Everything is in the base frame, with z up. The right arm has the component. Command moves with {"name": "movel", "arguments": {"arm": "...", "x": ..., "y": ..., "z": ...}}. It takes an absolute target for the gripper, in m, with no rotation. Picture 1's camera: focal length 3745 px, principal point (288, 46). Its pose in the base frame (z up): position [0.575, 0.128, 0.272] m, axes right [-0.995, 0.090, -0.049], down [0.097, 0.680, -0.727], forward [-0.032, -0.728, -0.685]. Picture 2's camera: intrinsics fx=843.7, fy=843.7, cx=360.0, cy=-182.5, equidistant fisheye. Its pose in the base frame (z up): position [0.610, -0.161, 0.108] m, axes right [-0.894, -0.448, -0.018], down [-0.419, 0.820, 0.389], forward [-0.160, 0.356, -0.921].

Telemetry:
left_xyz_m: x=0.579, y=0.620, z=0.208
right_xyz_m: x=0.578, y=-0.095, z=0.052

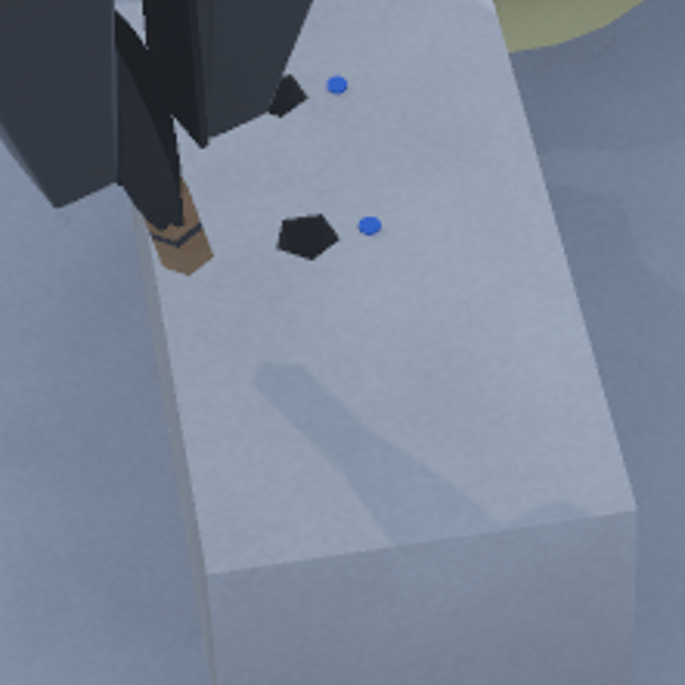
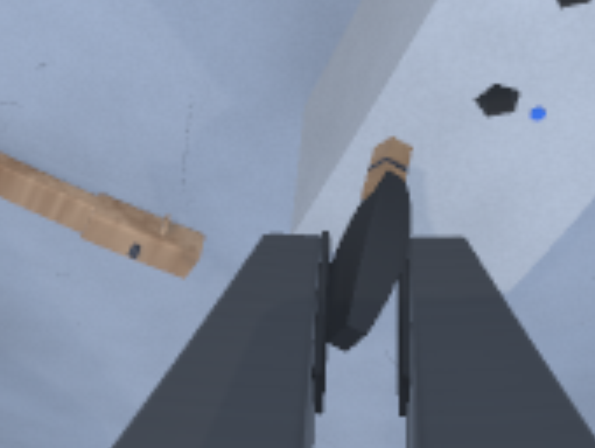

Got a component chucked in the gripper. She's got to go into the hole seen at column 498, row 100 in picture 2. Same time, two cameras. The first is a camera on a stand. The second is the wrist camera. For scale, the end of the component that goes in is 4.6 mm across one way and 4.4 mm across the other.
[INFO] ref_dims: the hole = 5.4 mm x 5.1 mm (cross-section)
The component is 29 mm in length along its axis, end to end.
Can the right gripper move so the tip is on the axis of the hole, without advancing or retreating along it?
{"name": "movel", "arguments": {"arm": "right", "x": 0.567, "y": -0.102, "z": 0.052}}
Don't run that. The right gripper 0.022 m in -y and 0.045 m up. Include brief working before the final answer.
Now at x=0.578, y=-0.095, z=0.052
Move by x=0.000, y=-0.022, z=0.045
x: 0.578 + 0.000 = 0.578
y: -0.095 - 0.022 = -0.117
z: 0.052 + 0.045 = 0.097
Final answer: {"name": "movel", "arguments": {"arm": "right", "x": 0.578, "y": -0.117, "z": 0.097}}
